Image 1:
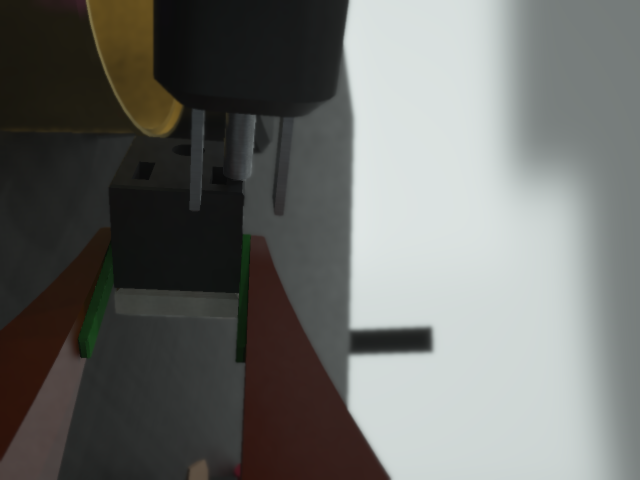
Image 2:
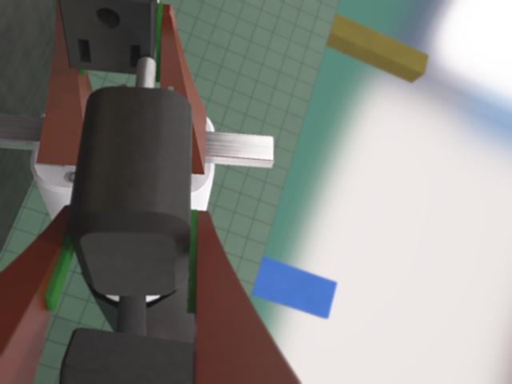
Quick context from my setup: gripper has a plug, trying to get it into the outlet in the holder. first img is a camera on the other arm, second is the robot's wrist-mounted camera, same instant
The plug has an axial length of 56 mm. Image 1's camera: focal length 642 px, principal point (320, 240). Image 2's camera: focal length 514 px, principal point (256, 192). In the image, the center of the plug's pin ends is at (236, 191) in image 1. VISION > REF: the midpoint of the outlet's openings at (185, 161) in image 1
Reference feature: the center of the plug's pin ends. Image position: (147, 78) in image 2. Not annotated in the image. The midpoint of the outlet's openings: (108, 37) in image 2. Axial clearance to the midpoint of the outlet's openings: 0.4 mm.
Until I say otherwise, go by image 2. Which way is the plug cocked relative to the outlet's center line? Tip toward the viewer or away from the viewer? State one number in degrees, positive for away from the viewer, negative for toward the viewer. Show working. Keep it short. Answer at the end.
Tip at (147, 78)
50 mm back along its center line: (134, 242)
If it were straight, that would be at (129, 240)
The difference has a component of 1.6 px away from the viewer
At about 2.19 px/mm, that's 1.6 / 2.19 = 0.7 mm
Its back end leans asin(0.7 / 50) = 1° that way, so its tip points toward the viewer
Final answer: -1
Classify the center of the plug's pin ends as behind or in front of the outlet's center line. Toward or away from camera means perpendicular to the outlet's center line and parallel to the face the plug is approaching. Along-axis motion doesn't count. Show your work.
Image 2: tip at (147, 78), outlet at (108, 37)
Image 1: tip at (236, 191), outlet at (185, 161)
Let g be the gap along the axis, d the offset away from image 2's camera, and s the offset to the right in image 2
s ≈ 11.1 mm
In image 2 it looks 8.0 mm out along the axis: 0.65 g + 0.75 d - 0.05 s = 8.0
In image 1 it looks -4.6 mm out along the axis: 0.93 g - 0.37 d - 0.09 s = -4.6
Solving: g = 0.5 mm, d = 11.0 mm
Final answer: behind
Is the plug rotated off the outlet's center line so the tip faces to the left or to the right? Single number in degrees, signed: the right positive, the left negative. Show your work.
Tip at (147, 78)
50 mm back along its center line: (134, 242)
If it were straight, that would be at (129, 240)
The difference has a component of 5.1 px to the right
At about 4.67 px/mm, that's 5.1 / 4.67 = 1.1 mm
Its back end leans asin(1.1 / 50) = 1° that way, so its tip points to the left
Final answer: -1
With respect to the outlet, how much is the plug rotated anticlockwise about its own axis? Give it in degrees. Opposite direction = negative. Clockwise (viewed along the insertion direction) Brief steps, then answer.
Across its tip, its midline runs from (120, 77) to (173, 80)
Matched to the outlet, that would run from (120, 76) to (173, 81)
So it's rolled about 2° anticlockwise
Final answer: +2
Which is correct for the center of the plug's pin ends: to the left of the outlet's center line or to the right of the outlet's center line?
right
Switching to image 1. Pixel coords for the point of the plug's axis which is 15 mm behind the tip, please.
(242, 102)
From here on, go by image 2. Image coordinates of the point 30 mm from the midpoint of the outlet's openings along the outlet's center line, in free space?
(92, 128)
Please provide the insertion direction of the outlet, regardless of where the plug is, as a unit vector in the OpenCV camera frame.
[-0.04, -0.83, 0.56]
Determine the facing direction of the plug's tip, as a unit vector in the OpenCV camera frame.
[-0.06, -0.84, 0.54]
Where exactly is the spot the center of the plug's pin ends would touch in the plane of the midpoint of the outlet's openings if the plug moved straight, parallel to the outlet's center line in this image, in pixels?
(147, 77)
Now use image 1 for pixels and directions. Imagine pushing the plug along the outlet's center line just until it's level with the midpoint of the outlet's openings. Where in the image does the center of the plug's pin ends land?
(236, 193)
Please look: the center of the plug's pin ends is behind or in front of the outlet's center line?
in front
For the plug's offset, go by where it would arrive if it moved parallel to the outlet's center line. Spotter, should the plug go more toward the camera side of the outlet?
No
